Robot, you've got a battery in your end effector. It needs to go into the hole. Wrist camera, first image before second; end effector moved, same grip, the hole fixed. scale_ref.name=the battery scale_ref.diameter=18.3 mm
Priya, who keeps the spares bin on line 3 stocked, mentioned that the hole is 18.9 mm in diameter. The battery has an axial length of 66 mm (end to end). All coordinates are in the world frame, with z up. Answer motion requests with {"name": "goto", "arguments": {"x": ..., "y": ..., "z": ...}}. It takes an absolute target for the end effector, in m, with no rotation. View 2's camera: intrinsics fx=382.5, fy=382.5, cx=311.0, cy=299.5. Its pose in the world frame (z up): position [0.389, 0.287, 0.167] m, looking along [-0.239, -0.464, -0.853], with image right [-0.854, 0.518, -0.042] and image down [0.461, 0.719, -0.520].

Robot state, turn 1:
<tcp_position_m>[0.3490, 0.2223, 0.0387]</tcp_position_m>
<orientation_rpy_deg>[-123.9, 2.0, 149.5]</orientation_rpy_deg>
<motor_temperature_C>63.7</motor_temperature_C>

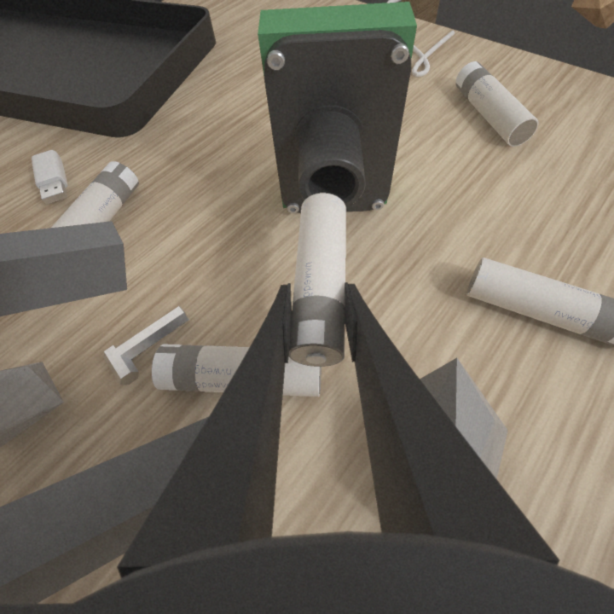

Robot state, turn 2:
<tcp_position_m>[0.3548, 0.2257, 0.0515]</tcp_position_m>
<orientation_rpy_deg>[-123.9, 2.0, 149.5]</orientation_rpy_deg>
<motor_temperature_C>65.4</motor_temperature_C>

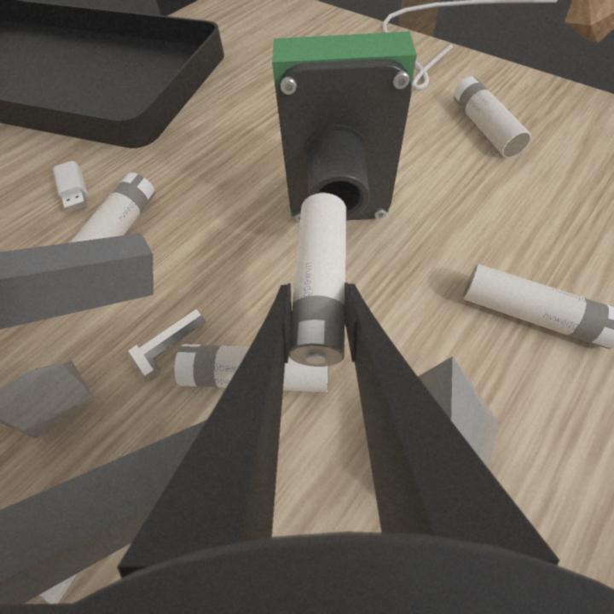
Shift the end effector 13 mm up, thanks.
{"name": "goto", "arguments": {"x": 0.3548, "y": 0.2257, "z": 0.0645}}
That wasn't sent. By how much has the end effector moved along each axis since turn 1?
[0.0058, 0.0034, 0.0128]
